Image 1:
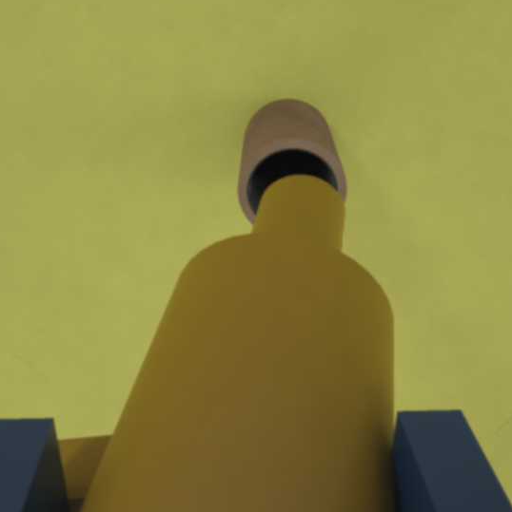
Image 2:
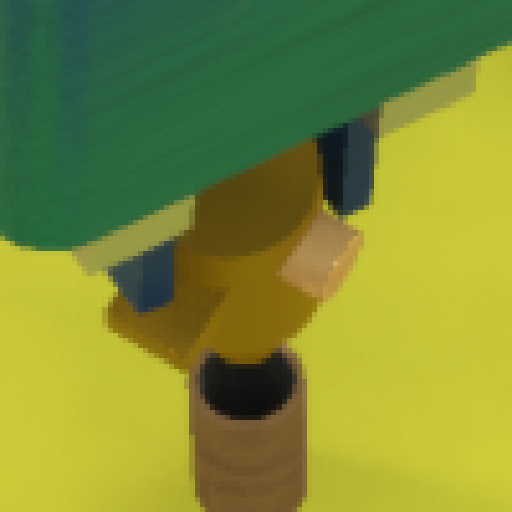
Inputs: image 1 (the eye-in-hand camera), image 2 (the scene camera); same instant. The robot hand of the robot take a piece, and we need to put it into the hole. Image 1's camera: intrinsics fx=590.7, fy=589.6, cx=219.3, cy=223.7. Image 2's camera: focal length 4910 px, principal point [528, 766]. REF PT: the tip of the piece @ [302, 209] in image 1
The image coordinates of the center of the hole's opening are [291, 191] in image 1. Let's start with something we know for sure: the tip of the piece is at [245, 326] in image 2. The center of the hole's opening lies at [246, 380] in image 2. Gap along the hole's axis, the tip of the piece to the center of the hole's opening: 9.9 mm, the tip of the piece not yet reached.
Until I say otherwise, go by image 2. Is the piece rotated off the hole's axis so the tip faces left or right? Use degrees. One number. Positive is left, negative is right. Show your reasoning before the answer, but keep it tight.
Tip at [245, 326]
30 mm back along its center line: [235, 243]
If it were straight, that would be at [239, 189]
The difference has a component of 6.0 px left
At about 7.75 px/mm, that's 6.0 / 7.75 = 0.8 mm
Its back end leans asin(0.8 / 30) = 2° that way, so its tip points right
=> -2

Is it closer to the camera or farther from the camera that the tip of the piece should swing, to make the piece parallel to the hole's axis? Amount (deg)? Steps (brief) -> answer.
If it were straight, the piece would be seen about 36° from end-on
It's seen about 21° from end-on
Its back end leans 36 - 21 = 15° closer to the camera, so its tip points farther from the camera
=> 15° closer

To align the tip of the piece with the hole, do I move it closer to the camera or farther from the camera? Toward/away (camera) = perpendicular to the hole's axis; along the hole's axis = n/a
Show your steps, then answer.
Image 2: tip at [245, 326], hole at [246, 380]
Image 1: tip at [302, 209], hole at [291, 191]
Let g be the gap along the axis, d the offset away from image 2's camera, and s the offset to the right in image 2
s ≈ 0.1 mm
In image 2 it looks 7.2 mm out along the axis: 0.58 g + 0.81 d = 7.2
In image 1 it looks 2.5 mm out along the axis: 0.38 g - 0.72 d + 0.58 s = 2.5
Solving: g = 9.9 mm, d = 1.8 mm
=> Closer
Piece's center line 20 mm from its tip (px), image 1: [280, 318]
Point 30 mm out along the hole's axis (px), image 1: [302, 300]
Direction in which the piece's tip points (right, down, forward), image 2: [-0.02, 0.27, 0.96]
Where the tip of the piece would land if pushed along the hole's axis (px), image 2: [247, 369]
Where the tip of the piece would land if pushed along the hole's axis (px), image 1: [299, 182]
